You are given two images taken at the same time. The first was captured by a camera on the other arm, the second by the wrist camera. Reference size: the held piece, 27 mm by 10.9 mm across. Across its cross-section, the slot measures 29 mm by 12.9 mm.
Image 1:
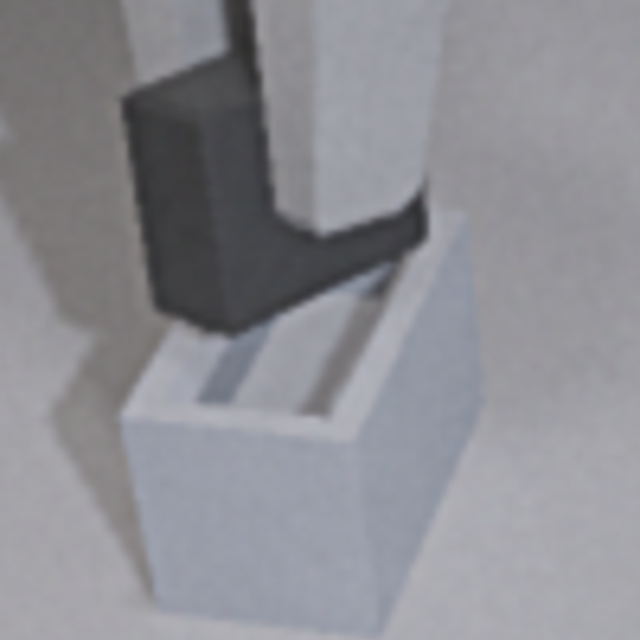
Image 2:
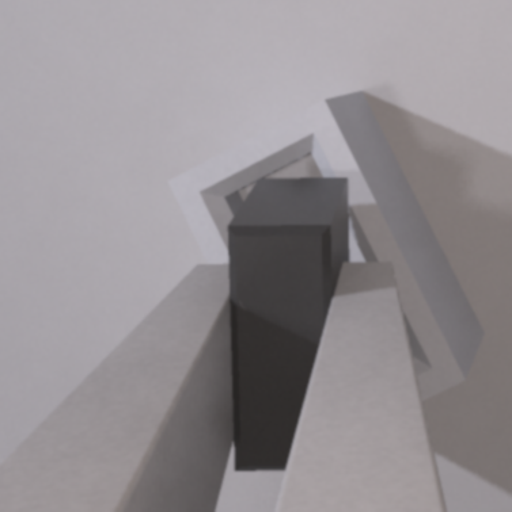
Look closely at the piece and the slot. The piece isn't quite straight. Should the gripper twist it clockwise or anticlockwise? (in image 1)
anticlockwise

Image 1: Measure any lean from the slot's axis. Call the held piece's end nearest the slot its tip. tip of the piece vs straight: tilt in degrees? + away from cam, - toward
-10°

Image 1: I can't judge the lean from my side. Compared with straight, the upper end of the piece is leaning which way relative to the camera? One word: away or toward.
away
